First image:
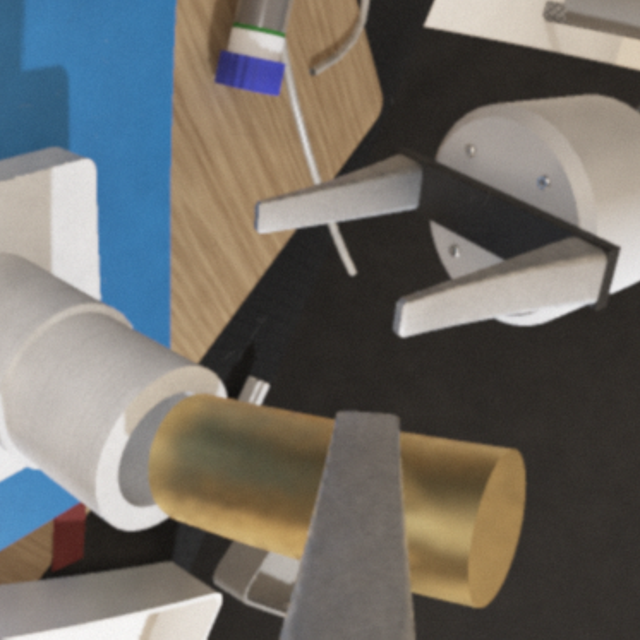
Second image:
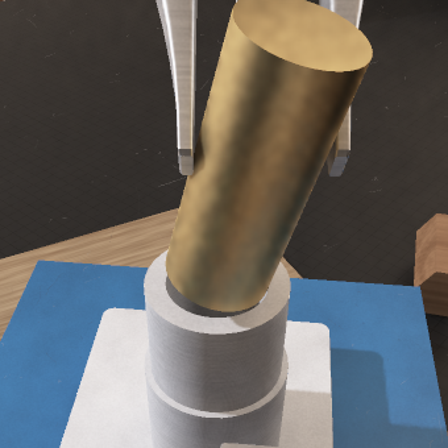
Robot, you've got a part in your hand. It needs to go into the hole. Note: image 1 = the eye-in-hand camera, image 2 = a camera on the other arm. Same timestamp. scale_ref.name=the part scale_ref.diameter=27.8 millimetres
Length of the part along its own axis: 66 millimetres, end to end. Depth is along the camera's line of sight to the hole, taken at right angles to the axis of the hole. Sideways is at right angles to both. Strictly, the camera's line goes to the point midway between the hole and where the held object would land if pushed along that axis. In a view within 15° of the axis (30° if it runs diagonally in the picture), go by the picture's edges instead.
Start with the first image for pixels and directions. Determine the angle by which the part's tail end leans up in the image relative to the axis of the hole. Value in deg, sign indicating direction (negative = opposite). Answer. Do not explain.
12
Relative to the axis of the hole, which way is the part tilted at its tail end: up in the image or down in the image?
up
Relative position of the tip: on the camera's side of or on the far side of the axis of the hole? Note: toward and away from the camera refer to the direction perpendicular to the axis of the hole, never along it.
far side
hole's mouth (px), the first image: (166, 451)
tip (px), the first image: (194, 457)
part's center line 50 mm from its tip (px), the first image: (412, 512)
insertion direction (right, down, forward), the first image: [-0.82, -0.25, 0.51]
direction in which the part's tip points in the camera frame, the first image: [-0.85, 0.00, 0.52]
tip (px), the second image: (217, 271)
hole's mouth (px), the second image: (217, 281)
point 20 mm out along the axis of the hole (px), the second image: (217, 221)
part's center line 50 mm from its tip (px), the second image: (276, 104)
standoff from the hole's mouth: 0.0059 m
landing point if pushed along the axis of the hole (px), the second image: (217, 288)
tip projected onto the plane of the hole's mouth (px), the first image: (174, 444)
